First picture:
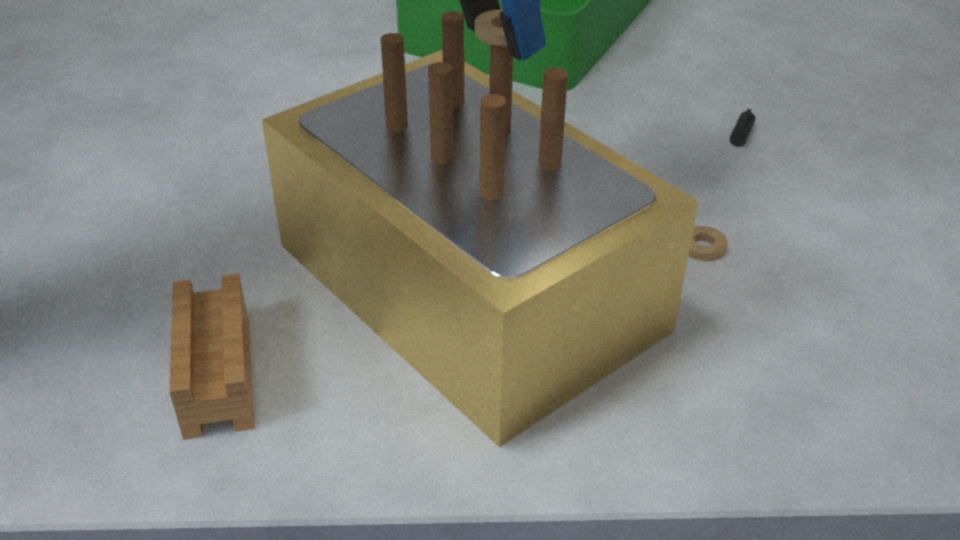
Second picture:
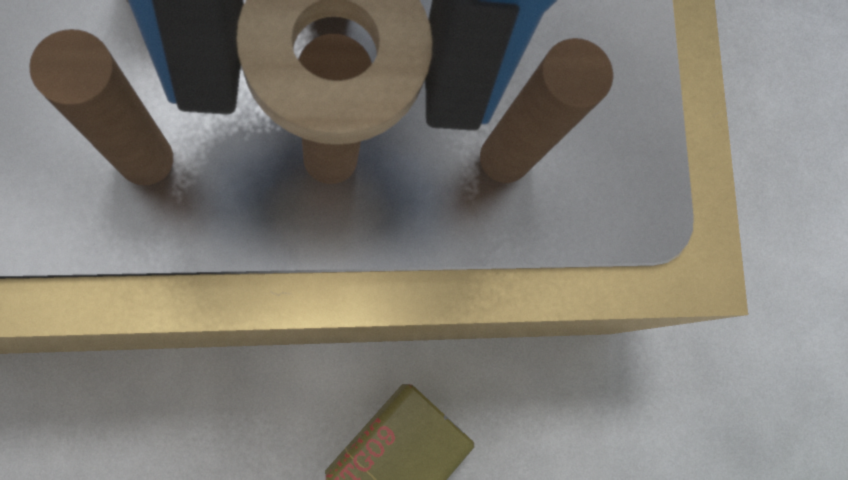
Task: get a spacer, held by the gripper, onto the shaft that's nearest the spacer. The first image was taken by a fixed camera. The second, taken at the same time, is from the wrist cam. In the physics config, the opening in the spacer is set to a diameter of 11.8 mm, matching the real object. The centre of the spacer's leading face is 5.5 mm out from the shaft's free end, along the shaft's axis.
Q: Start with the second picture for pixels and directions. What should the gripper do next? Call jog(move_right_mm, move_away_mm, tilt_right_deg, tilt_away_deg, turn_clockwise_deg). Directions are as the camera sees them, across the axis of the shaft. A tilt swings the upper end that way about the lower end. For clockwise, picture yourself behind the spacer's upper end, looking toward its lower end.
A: jog(0.1, 0.1, 0, 0, 0)
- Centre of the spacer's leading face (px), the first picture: (502,33)
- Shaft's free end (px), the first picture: (501,43)
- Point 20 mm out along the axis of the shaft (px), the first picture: (502,4)
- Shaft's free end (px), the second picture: (335,69)
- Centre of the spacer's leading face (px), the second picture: (335,55)
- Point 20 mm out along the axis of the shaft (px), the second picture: (338,8)
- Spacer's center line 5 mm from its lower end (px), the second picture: (335,41)
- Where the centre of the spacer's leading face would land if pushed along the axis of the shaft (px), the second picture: (334,70)
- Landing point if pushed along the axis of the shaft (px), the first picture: (502,43)
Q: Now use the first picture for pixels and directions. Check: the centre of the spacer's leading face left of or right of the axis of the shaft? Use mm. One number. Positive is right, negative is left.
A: 0
